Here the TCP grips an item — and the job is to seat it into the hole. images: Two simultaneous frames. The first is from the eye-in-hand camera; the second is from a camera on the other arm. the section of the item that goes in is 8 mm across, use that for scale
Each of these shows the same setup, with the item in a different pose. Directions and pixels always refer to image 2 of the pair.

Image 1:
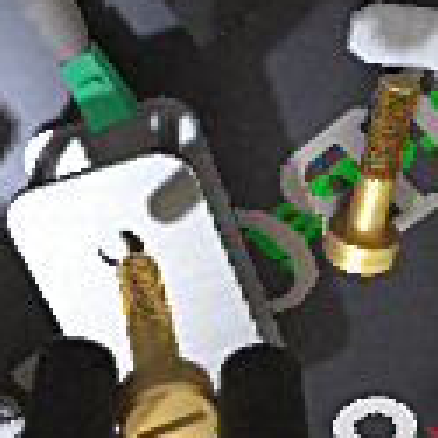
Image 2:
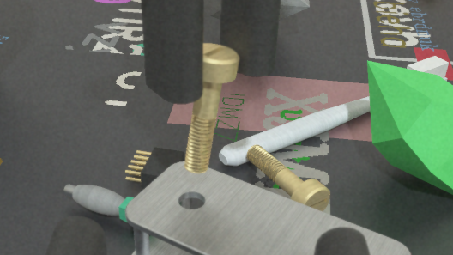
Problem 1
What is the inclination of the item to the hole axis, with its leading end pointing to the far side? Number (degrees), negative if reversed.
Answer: -6
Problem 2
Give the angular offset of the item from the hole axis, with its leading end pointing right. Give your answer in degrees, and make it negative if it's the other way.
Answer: -8

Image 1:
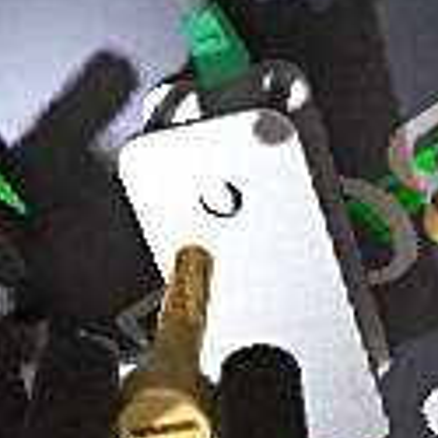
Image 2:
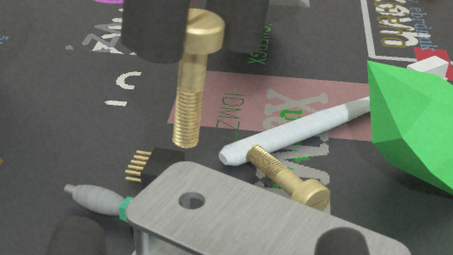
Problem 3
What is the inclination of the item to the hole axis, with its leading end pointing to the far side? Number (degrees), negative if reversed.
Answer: 0
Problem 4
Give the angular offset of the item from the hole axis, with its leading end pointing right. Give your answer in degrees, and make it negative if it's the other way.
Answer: -5

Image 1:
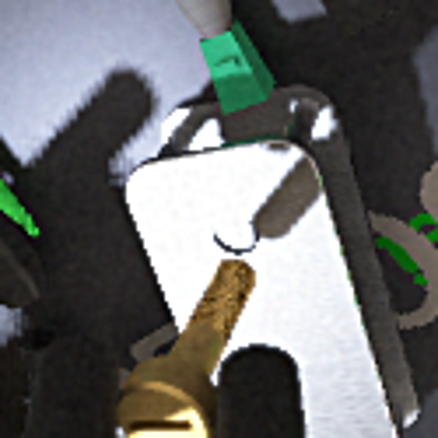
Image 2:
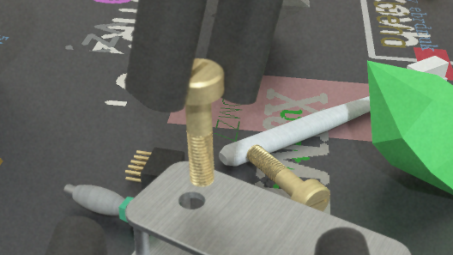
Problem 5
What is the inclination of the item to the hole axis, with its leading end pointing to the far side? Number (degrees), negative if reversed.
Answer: 2
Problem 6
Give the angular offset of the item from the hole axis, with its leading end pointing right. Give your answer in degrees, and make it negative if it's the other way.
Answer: 3

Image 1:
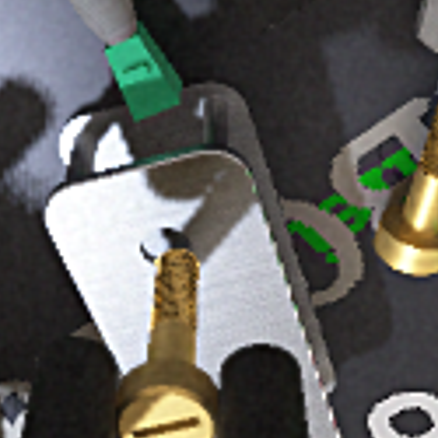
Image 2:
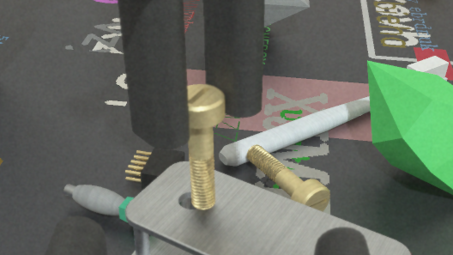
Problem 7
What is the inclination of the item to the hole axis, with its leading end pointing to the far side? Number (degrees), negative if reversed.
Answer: -1
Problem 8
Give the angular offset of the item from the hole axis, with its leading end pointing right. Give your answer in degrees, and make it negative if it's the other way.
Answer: 3
